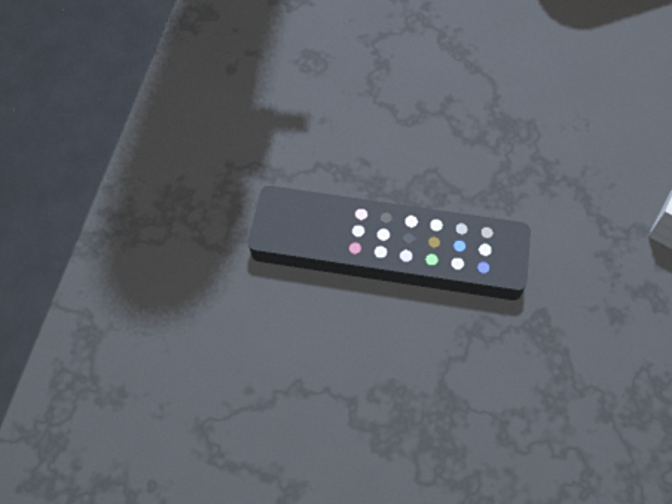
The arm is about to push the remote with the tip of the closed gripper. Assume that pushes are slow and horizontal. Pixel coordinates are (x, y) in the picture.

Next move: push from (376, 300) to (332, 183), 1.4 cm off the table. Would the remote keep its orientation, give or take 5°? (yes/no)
no
